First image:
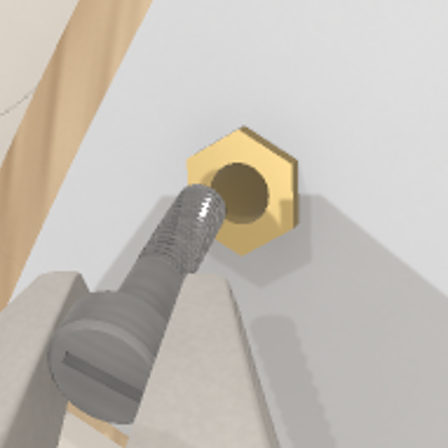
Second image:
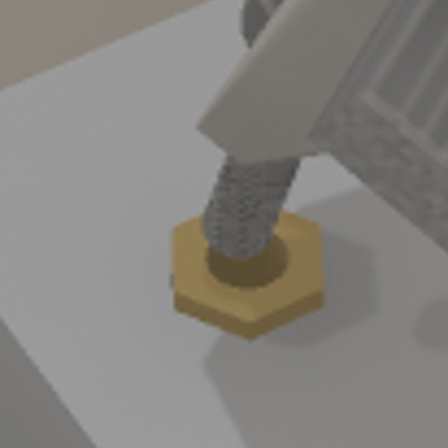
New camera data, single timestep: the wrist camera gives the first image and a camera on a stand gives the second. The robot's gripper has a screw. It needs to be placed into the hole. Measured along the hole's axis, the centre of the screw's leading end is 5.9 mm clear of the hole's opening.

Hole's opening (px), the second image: [247, 257]
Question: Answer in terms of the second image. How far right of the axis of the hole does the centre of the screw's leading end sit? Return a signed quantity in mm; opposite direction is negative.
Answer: -1.0
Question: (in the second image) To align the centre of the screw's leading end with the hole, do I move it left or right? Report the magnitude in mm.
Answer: Right, 1.0 mm
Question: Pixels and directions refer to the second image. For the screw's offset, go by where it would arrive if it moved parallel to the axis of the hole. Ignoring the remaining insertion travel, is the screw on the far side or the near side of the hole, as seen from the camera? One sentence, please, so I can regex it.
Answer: It is on the near side.
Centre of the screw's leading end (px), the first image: [201, 206]
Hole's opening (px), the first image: [239, 193]
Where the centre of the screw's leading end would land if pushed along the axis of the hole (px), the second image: [235, 278]
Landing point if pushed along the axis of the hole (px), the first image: [218, 194]
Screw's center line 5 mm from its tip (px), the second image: [248, 196]
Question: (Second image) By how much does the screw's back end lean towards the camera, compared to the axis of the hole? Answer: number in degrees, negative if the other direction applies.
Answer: +6
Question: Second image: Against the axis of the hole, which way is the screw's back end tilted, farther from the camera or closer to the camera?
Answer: Closer
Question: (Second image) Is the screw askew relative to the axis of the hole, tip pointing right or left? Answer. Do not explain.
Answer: Left
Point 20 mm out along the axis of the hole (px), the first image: [178, 239]
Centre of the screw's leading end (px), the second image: [235, 231]
